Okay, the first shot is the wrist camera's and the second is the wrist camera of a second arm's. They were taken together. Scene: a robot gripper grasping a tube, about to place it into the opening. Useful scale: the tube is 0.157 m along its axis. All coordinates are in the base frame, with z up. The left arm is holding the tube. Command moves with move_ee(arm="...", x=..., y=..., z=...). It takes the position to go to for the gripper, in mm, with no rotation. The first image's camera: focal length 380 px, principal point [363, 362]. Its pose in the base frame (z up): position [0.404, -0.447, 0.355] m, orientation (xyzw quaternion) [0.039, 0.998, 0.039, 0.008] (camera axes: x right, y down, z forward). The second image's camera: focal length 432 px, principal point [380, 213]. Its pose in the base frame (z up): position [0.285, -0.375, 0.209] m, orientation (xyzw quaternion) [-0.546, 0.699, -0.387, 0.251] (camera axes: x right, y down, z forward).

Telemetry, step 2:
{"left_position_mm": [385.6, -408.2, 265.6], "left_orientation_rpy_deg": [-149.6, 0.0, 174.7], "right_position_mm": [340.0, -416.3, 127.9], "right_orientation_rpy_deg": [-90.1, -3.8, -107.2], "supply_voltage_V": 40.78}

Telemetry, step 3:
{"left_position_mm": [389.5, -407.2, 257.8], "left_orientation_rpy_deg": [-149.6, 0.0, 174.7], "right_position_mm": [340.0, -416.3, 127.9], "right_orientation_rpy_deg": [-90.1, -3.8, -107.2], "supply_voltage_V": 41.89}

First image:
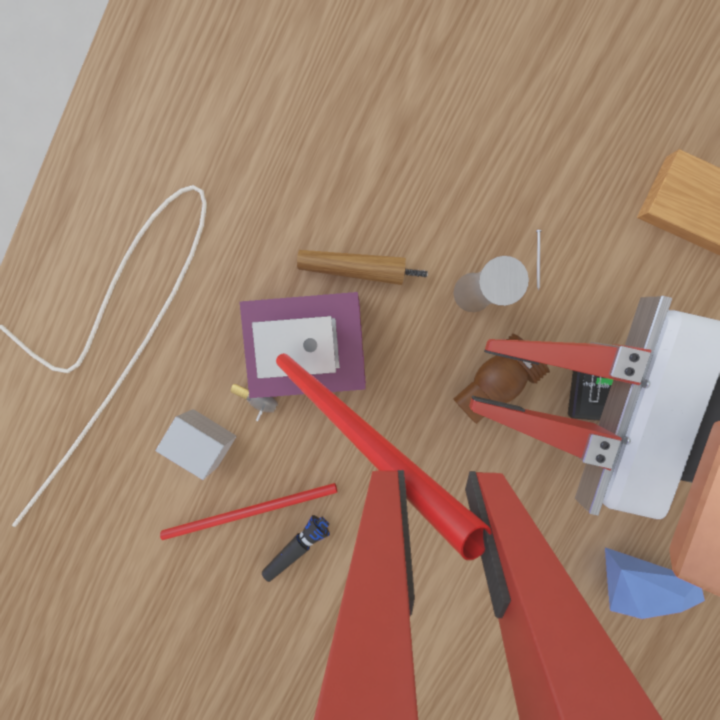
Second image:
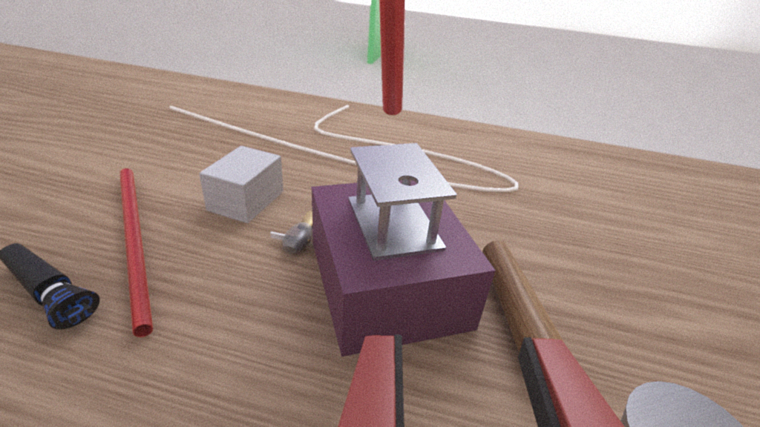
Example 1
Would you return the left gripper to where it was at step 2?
move_ee(arm="left", x=385.6, y=-408.2, z=265.6)

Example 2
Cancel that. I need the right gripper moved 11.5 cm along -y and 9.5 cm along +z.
move_ee(arm="right", x=340.0, y=-531.3, z=222.9)
